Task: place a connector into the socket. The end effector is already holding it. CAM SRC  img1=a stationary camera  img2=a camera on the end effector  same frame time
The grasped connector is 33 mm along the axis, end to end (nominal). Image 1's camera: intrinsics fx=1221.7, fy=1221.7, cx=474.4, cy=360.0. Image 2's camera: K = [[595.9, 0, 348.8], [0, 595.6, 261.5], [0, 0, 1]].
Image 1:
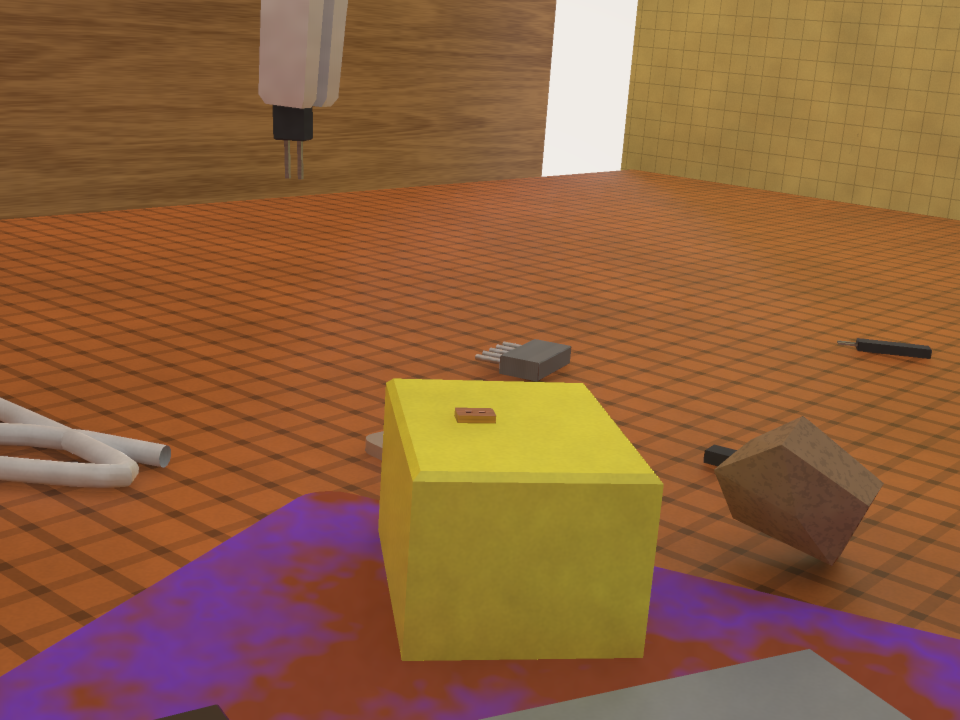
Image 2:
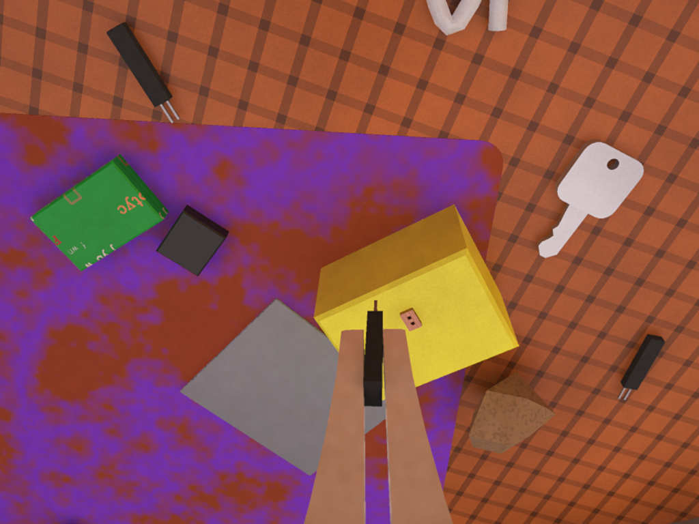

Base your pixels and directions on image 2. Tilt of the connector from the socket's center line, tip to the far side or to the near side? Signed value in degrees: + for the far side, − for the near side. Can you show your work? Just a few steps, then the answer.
If it were straight, the connector would be seen about 34° from end-on
It's seen about 31° from end-on
Its rear end leans 34 - 31 = 3° to the near side, so its tip points to the far side
Answer: 3
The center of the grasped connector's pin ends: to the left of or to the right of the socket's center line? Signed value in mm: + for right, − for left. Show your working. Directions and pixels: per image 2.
Tip at x=375, y=306, socket at x=411, y=320
Gap along the axis ≈ 41.5 mm
Pushed straight in, it lands at x=375, y=229
Its miss has a component of 30.2 px left
Scale that way ≈ 3.18 px/mm
Offset = 30.2 / 3.18 = 9.5 mm
Answer: -9.5
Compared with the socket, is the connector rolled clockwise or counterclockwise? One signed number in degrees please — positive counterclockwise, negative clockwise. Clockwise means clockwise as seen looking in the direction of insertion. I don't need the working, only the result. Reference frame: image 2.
-27
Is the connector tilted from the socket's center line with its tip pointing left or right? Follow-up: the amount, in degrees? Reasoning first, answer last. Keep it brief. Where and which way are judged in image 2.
Tip at x=375, y=306
30 mm back along its center line: x=373, y=385
If it were straight, that would be at x=376, y=390
The difference has a component of 3.1 px left
At about 5.09 px/mm, that's 3.1 / 5.09 = 0.6 mm
Its rear end leans asin(0.6 / 30) = 1° that way, so its tip points right
Answer: 1° right
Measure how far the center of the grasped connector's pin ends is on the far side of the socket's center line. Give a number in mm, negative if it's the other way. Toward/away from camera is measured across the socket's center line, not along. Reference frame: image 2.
-34.3
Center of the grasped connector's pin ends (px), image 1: x=294, y=178
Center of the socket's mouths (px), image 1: x=475, y=411
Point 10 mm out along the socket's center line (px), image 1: x=479, y=361
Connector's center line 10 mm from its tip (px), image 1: x=292, y=122
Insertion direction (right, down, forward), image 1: [-0.07, 0.96, 0.27]
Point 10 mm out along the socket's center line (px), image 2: x=412, y=339
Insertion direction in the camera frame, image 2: [0.03, -0.49, 0.87]
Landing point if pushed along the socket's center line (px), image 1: x=287, y=398
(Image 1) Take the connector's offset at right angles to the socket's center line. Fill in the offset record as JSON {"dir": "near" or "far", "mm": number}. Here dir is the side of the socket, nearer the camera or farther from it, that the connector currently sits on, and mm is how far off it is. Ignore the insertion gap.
{"dir": "far", "mm": 2.3}
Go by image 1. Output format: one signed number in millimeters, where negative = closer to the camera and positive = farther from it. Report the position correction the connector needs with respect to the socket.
-2.3
